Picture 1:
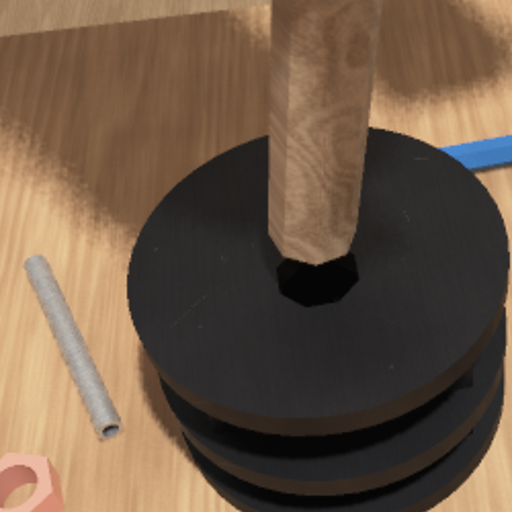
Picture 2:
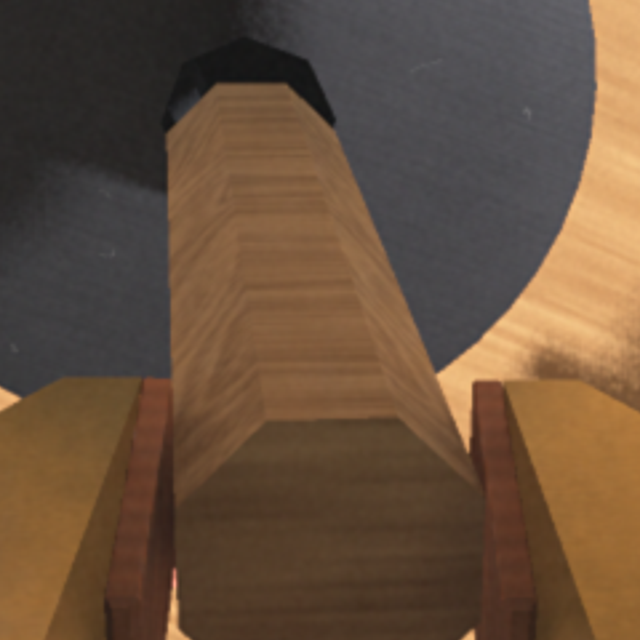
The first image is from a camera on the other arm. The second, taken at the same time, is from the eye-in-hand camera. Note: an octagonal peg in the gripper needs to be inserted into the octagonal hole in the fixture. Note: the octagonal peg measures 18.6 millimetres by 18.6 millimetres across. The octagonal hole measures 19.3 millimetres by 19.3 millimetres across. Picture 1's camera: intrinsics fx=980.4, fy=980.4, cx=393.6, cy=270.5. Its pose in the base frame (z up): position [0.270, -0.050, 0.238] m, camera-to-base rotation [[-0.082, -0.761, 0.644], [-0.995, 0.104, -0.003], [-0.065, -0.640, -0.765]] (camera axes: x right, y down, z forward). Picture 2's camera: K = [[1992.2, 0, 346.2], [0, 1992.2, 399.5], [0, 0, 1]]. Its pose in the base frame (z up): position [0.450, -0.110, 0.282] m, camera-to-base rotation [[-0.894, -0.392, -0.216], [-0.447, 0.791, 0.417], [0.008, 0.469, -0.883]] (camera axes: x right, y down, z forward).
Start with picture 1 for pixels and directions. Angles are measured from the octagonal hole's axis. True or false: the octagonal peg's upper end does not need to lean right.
true
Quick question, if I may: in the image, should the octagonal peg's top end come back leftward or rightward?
It should come back 10° leftward.
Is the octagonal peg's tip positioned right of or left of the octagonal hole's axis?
Right
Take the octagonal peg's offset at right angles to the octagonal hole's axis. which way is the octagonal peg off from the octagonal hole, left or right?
right
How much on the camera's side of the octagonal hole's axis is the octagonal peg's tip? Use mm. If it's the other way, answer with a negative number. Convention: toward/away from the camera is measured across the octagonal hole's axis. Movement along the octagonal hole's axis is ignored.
0.8
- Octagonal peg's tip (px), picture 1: x=312, y=231
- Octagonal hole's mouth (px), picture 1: x=317, y=273
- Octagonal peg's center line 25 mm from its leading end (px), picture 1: x=317, y=150
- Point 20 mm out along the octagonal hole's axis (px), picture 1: x=306, y=217
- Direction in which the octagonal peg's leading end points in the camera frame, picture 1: [-0.11, 0.65, 0.76]
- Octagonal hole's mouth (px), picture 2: x=248, y=121
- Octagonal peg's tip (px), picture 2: x=251, y=167
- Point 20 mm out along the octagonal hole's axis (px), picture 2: x=241, y=184
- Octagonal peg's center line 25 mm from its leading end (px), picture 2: x=262, y=222
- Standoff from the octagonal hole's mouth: 15.7 mm
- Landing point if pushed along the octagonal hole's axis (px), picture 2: x=256, y=118
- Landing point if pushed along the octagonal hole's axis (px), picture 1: x=320, y=275
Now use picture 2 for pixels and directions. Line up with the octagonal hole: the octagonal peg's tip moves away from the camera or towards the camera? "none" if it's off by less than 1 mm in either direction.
none
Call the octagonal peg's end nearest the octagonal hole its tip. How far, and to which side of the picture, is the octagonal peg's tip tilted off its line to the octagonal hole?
4° to the left
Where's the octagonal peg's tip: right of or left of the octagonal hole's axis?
Right
